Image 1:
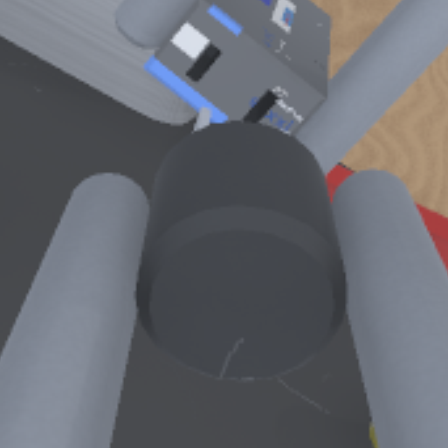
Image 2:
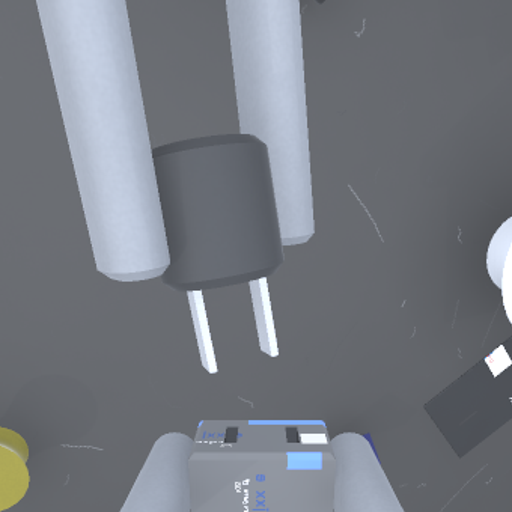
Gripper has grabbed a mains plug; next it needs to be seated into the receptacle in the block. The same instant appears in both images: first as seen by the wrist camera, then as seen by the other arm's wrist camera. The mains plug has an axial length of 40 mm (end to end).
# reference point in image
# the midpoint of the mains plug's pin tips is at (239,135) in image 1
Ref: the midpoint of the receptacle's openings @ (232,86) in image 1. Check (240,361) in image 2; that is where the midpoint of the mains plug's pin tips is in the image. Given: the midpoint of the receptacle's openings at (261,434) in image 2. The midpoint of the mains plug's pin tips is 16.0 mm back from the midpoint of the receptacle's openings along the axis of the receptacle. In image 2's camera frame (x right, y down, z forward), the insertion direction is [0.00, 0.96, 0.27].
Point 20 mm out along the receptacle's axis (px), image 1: (214,126)
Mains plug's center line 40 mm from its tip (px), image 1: (241,305)
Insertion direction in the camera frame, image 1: [0.12, -0.21, 0.97]
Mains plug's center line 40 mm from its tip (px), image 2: (200,149)
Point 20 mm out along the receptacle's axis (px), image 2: (261,342)
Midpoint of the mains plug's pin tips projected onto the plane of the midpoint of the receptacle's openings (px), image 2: (241,434)
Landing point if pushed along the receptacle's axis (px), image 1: (250,102)
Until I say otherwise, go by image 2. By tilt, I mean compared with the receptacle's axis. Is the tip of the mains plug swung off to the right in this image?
Yes.
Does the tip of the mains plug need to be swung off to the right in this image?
No.
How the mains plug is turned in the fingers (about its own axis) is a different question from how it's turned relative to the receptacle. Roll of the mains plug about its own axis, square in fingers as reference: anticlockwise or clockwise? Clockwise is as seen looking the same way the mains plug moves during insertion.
Clockwise
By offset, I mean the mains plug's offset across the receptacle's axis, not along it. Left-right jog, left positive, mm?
-4 mm
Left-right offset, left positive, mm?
4 mm
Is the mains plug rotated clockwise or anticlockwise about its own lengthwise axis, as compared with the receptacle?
Anticlockwise
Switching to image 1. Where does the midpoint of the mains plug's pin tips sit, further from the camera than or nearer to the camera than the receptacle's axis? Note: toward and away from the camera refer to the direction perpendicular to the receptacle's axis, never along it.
Further
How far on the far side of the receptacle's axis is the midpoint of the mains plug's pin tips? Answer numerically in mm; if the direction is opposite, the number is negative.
2
